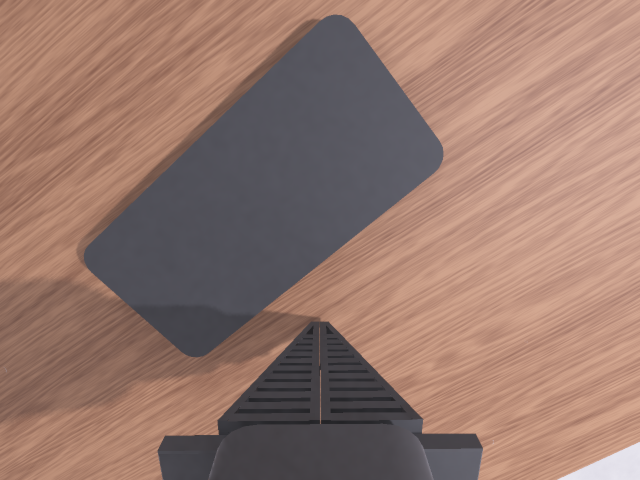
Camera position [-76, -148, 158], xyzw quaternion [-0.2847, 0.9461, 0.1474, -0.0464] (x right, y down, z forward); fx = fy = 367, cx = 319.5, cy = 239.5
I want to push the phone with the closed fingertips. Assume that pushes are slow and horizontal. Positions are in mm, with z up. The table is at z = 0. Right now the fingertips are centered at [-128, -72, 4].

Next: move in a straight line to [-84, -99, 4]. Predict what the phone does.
It slides along with almost no turn.
